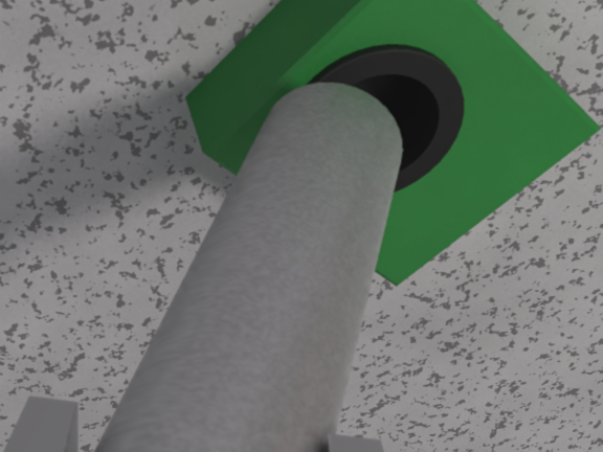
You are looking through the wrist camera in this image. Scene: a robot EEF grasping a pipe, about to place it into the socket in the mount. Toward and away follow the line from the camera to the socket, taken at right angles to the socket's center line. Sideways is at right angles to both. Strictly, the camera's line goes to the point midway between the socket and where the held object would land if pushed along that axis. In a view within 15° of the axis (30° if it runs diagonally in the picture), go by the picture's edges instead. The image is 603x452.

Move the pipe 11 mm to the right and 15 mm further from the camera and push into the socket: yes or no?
No. Swing the pipe's rear end 21° to the right and 18° further from the camera, pivoting on its tip. Then make that move, and push it straight in.
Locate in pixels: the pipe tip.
[330, 145]
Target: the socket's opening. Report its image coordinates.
[375, 130]
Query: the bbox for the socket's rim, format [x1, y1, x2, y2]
[312, 74, 439, 181]
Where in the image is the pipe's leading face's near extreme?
[304, 85]
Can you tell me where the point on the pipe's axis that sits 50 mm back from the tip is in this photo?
[283, 271]
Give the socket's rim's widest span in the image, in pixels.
133 px
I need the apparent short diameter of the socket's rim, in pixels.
98 px
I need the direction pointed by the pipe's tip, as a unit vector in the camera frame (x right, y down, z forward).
[0.37, -0.52, 0.77]
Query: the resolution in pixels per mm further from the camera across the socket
3.1
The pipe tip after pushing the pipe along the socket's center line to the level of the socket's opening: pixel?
[311, 109]
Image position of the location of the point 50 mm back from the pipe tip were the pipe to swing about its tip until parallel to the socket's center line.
[407, 295]
